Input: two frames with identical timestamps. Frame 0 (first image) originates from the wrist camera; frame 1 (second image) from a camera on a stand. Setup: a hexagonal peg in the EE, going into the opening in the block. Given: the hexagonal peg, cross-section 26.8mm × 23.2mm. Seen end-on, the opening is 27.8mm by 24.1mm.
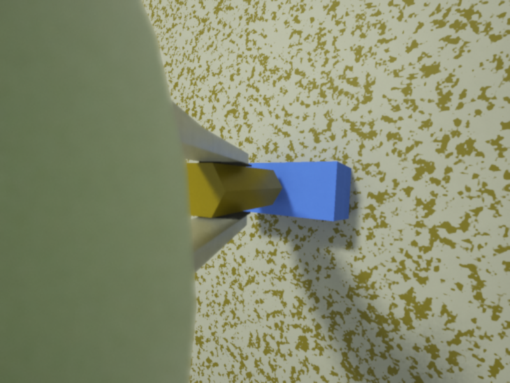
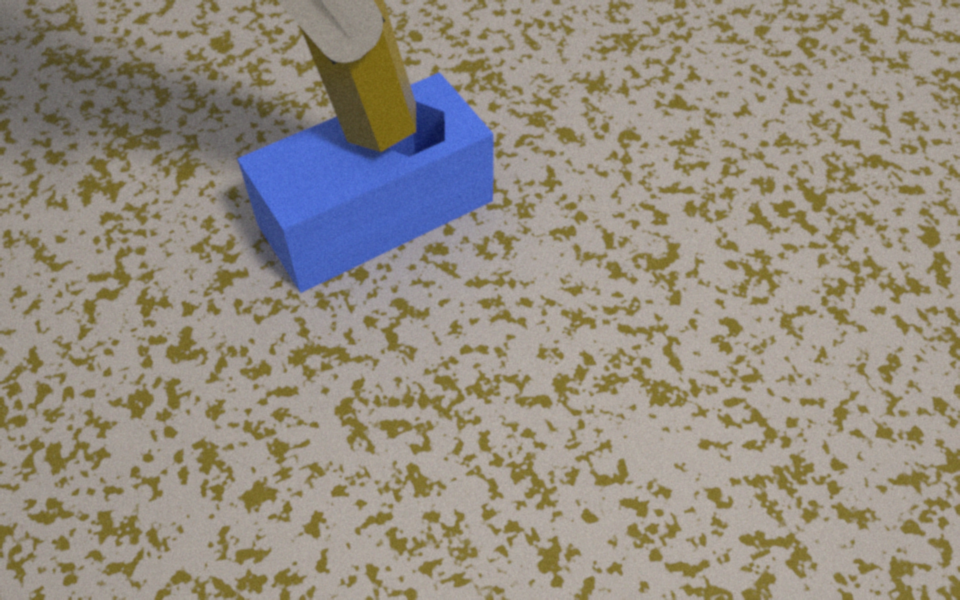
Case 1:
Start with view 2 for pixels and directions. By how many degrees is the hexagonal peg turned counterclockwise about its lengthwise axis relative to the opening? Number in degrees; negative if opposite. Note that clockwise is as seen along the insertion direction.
0
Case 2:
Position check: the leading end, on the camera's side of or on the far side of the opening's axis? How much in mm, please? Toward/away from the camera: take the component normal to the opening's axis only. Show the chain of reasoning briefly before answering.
View 2: leading end at (381, 122), opening at (409, 127)
View 1: leading end at (263, 187), opening at (257, 187)
Let g be the gap along the axis, d the offset away from view 2's camera, and s the offset to the right in view 2
s ≈ -9.2 mm
In view 2 it looks 2.4 mm out along the axis: 0.71 g + 0.7 d + 0.01 s = 2.4
In view 1 it looks -0.7 mm across the axis (down is positive): 0.93 d - 0.37 s = -0.7
Solving: g = 7.9 mm, d = -4.4 mm
So: camera's side, 4.4 mm
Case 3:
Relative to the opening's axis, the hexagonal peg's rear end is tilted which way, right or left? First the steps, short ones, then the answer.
Leading end at (381, 122)
20 mm back along its center line: (365, 78)
If it were straight, that would be at (376, 76)
The difference has a component of 10.4 px left
At about 3.17 px/mm, that's 10.4 / 3.17 = 3.3 mm
Its rear end leans asin(3.3 / 20) = 9° that way, so its leading end points right
So: left
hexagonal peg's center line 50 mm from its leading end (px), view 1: (223, 188)
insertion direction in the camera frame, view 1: [0.56, 0.05, 0.83]
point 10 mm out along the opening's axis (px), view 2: (407, 105)
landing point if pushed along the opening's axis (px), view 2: (383, 139)
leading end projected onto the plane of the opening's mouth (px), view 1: (269, 187)
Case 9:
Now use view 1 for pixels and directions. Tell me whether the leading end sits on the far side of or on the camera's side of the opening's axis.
camera's side
